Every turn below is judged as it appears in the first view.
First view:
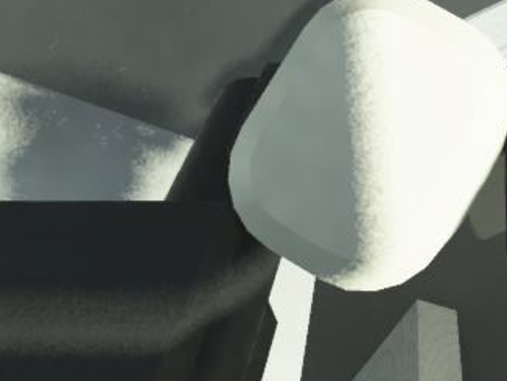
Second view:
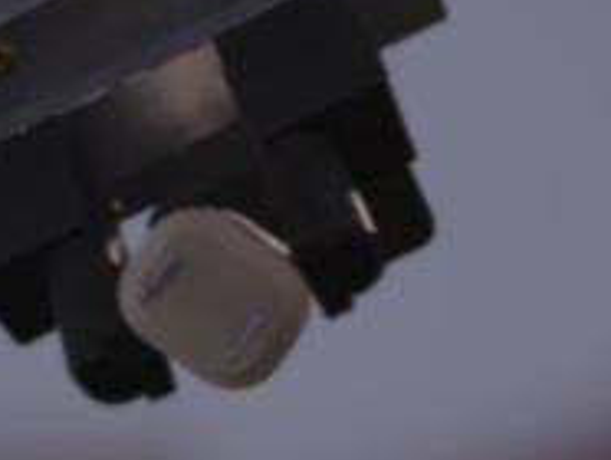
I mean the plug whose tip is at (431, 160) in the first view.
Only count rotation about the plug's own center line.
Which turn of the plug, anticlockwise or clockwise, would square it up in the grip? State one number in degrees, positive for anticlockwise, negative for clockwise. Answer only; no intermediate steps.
29.7
